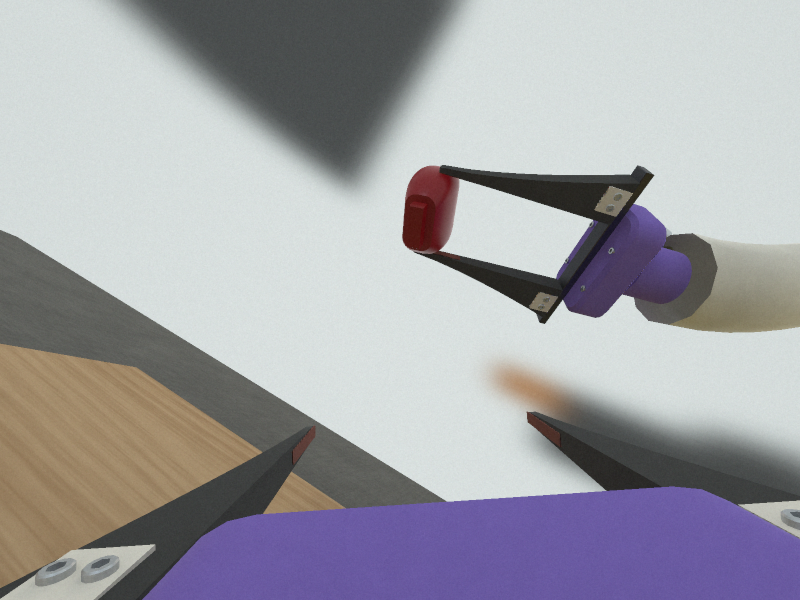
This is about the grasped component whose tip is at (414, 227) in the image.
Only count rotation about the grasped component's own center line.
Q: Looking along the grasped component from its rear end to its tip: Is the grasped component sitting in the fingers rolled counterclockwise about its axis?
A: no
